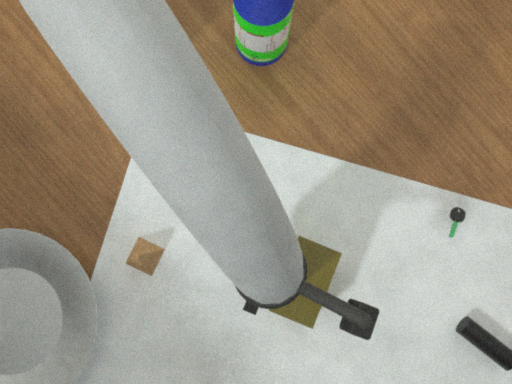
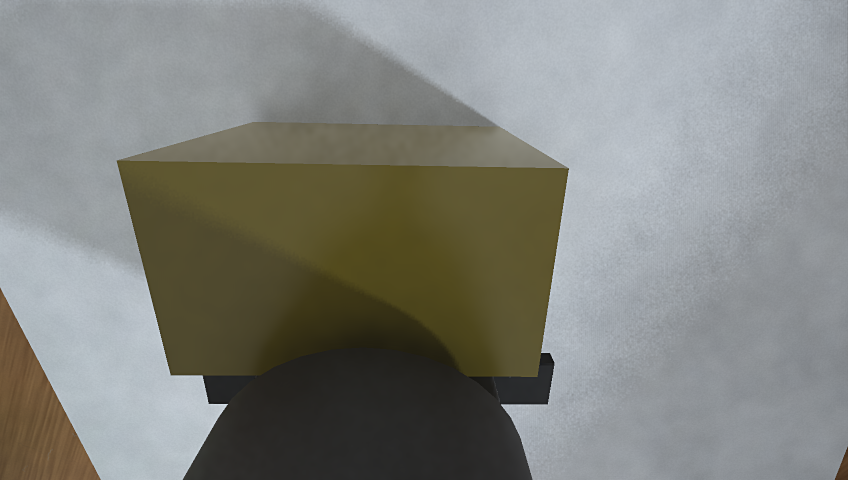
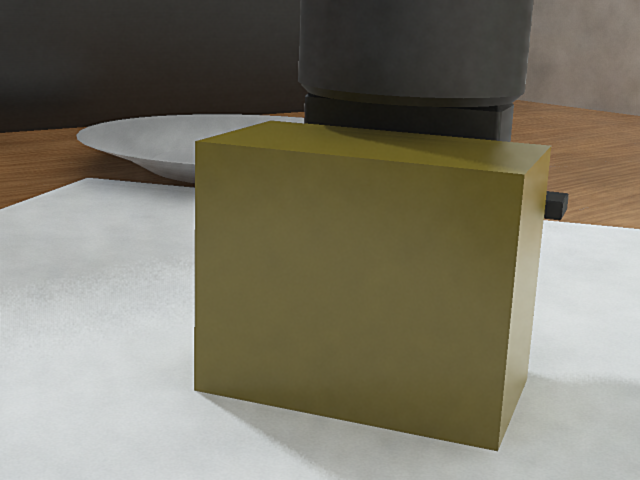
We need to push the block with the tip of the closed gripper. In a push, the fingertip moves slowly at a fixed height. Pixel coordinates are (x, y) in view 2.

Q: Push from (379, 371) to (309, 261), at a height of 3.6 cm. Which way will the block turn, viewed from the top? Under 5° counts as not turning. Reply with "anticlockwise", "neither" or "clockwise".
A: clockwise
